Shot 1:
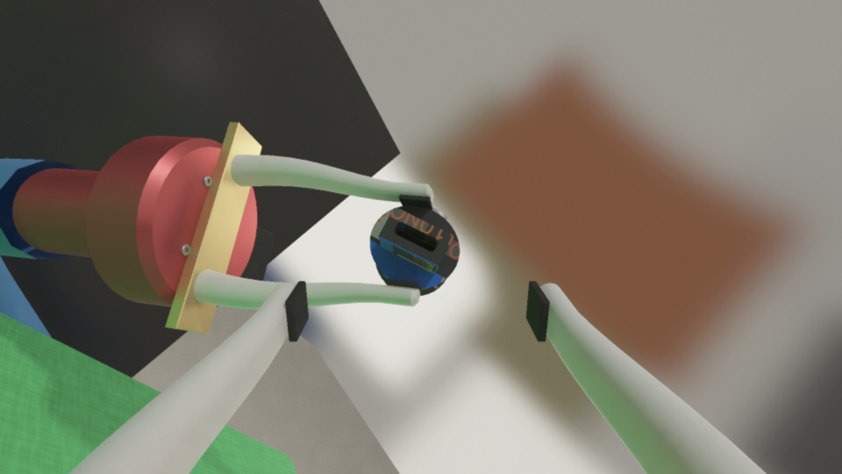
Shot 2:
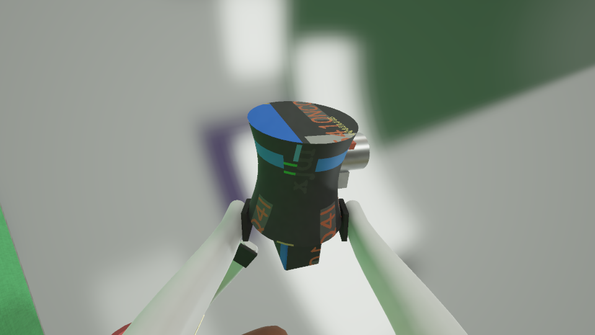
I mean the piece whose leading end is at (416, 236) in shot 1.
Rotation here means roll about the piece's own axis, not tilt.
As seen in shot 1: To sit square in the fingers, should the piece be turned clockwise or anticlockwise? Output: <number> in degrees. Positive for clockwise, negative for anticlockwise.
-19
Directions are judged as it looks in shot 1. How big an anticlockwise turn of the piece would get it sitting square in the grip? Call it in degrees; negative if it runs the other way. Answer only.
+19
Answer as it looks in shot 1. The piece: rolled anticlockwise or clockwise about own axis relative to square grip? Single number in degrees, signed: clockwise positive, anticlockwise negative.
+19
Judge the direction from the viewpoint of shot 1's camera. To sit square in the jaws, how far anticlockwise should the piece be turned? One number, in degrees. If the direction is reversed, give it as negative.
+19
